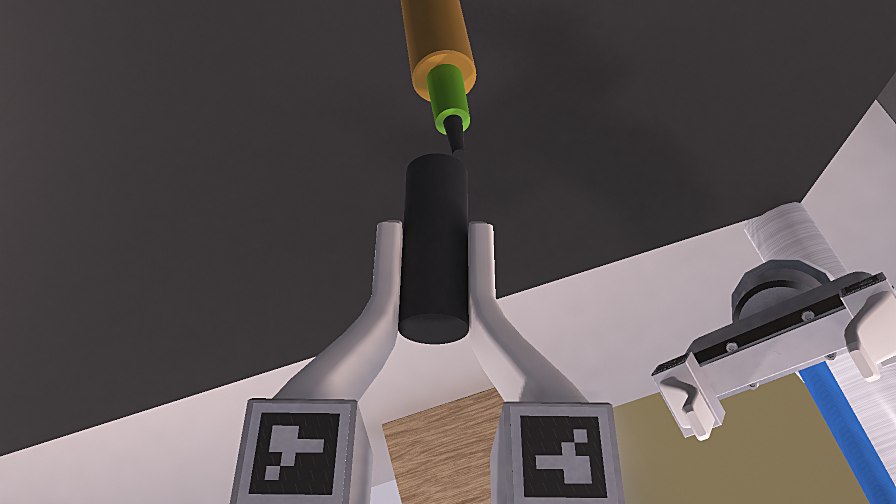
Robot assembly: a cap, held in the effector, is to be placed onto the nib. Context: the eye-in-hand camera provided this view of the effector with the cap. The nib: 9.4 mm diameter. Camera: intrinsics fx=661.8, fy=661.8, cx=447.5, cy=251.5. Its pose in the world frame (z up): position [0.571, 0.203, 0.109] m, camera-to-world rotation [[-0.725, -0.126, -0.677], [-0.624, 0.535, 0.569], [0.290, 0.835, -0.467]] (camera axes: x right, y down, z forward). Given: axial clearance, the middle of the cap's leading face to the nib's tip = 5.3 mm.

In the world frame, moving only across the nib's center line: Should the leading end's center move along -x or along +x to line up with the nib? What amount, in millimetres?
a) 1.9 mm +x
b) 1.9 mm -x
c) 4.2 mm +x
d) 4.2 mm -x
d

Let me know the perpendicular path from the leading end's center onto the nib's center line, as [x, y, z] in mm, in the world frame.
[-4.2, -3.7, 1.0]

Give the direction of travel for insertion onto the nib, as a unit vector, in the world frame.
[-0.22, 0.00, -0.98]

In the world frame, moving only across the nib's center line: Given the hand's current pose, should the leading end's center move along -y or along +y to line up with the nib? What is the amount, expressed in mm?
-y, 3.7 mm

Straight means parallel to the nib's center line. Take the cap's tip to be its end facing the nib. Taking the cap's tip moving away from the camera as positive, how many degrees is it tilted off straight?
-4°

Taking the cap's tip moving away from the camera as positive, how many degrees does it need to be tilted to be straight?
4°

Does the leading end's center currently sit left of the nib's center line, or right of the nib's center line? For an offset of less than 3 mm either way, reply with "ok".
Left

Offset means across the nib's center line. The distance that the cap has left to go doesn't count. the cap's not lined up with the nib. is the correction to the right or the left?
to the right
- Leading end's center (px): (436, 172)
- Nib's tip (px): (458, 153)
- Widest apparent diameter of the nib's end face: 12 px
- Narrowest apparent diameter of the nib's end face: 9 px
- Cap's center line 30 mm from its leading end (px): (434, 289)
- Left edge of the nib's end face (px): (452, 154)
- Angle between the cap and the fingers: 0°
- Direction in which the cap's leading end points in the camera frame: [0.01, -0.85, 0.53]
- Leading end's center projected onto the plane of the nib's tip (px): (434, 156)
